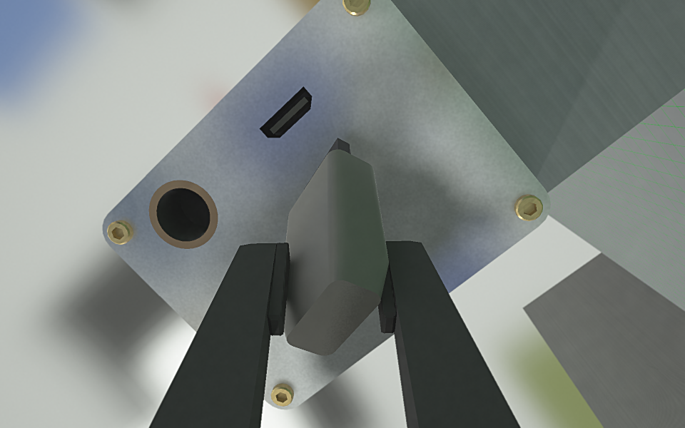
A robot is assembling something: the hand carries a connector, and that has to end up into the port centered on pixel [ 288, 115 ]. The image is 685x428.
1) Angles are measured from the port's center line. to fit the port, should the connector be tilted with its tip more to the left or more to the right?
right
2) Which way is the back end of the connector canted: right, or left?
It's canted right.
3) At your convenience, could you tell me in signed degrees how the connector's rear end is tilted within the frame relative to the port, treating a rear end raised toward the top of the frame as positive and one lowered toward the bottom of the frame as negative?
-23°
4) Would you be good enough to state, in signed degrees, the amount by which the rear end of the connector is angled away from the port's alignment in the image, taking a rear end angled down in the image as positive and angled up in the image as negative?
+23°
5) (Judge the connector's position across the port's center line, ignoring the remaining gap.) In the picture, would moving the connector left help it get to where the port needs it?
Yes
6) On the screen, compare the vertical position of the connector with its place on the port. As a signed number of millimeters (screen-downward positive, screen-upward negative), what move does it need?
-10.1 mm
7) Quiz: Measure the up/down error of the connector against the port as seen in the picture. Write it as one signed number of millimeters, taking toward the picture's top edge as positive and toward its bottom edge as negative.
-10.1 mm
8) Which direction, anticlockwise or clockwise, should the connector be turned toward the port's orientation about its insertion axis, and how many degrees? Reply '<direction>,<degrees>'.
clockwise,17
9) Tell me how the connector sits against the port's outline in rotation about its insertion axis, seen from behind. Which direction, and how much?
Counterclockwise, 17 degrees
